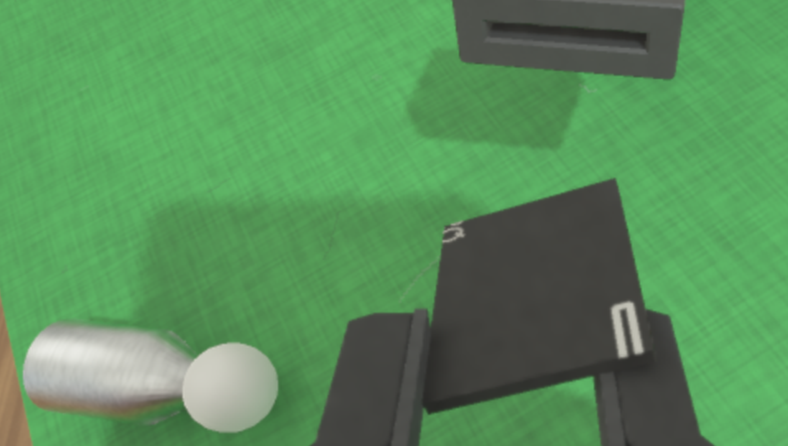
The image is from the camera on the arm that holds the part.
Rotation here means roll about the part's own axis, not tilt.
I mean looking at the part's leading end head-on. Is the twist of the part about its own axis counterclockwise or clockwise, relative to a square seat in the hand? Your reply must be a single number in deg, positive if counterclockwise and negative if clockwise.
-17
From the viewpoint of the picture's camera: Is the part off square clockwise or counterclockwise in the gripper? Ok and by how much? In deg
Counterclockwise, 17 degrees
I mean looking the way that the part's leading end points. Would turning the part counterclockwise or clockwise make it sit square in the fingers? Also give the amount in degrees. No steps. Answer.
Clockwise, 17 degrees
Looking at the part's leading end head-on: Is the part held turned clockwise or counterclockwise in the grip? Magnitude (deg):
Clockwise, 17 degrees
